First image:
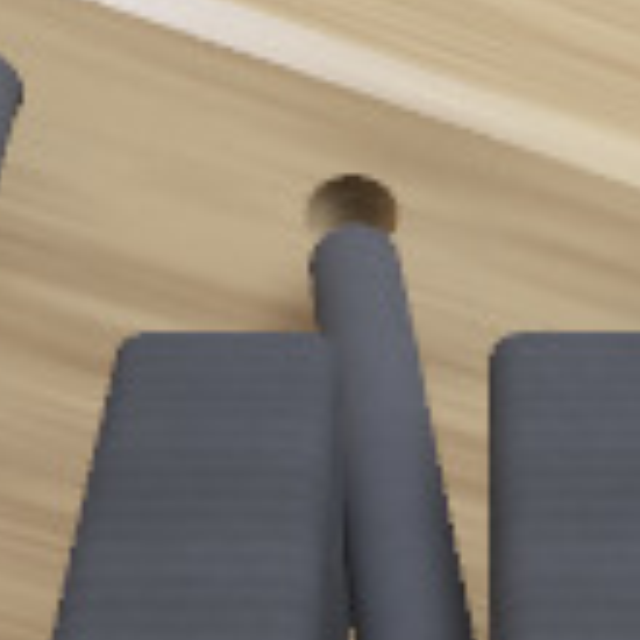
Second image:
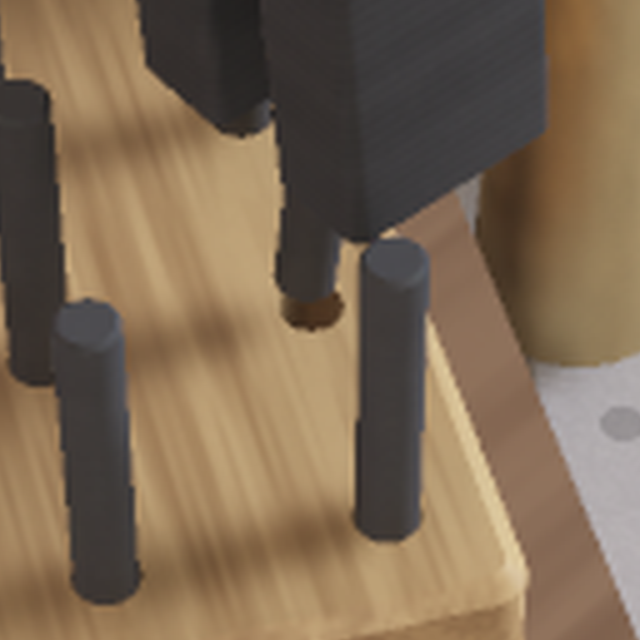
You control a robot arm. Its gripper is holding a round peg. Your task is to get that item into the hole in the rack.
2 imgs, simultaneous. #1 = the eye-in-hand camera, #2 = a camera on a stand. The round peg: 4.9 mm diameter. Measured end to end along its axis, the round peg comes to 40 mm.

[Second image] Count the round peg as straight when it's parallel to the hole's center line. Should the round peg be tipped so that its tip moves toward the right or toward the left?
Its tip should move toward the right.
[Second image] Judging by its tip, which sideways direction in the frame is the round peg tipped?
Left
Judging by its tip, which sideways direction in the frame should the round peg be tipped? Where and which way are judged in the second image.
Right
